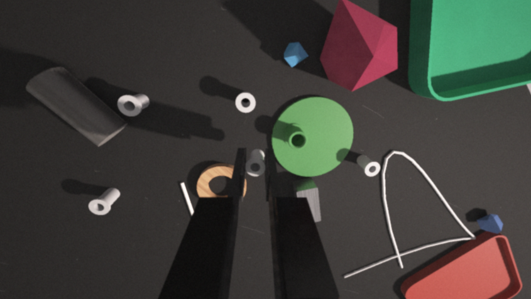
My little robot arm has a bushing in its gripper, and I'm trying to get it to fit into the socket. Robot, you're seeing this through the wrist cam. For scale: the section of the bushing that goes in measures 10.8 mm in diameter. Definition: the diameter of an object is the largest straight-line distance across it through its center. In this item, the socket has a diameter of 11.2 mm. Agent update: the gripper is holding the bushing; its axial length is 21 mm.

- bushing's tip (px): (257, 155)
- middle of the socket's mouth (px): (298, 140)
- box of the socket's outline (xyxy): [291, 134, 304, 147]
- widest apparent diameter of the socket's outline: 14 px
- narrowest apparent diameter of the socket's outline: 12 px
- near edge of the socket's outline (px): (296, 134)
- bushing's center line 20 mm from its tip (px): (255, 166)
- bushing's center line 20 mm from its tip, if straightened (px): (258, 165)
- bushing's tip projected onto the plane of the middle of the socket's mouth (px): (257, 154)

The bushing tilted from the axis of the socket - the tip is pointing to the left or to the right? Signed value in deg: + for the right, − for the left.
+7

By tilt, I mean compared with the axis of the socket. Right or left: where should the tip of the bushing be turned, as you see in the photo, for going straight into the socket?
left
